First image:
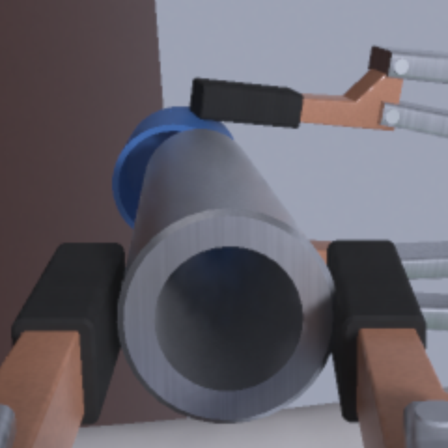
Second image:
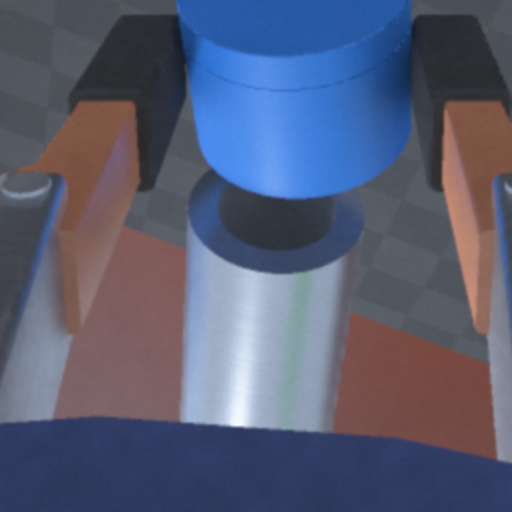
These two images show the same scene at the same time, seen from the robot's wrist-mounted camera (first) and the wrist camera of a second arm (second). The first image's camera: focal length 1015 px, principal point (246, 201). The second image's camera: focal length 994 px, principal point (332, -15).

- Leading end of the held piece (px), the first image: (199, 184)
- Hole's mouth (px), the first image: (175, 186)
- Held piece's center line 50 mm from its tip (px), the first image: (206, 213)
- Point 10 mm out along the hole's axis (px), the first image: (172, 196)
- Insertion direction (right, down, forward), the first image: [0.01, -0.28, 0.96]
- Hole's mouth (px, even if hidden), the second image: (304, 120)
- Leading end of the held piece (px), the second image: (277, 207)
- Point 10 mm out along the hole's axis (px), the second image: (308, 165)
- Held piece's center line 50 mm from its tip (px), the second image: (258, 405)
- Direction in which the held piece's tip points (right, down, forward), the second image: [0.10, -0.87, -0.49]
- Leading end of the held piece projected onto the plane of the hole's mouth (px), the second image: (270, 150)
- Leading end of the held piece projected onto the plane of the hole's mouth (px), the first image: (202, 172)
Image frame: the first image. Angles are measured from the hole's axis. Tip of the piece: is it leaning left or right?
Left.
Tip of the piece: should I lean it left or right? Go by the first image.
Right.
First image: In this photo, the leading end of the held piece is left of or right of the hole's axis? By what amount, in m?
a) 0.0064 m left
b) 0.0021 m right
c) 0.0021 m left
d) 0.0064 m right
d
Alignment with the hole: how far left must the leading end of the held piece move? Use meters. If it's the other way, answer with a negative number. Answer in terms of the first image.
0.0064
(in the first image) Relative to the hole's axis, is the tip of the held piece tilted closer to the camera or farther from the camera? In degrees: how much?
Farther, 9 degrees
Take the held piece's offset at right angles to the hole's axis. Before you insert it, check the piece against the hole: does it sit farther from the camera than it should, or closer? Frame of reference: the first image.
Closer
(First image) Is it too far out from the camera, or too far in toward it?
Too far in toward the camera, 6.0 mm.
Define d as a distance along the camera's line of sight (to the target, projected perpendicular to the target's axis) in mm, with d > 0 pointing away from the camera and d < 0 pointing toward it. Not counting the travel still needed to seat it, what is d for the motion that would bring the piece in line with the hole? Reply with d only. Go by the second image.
6.4
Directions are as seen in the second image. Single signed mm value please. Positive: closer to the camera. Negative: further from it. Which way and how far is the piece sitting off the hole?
6.4
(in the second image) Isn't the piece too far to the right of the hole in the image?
No
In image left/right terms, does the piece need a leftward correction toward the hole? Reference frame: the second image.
No
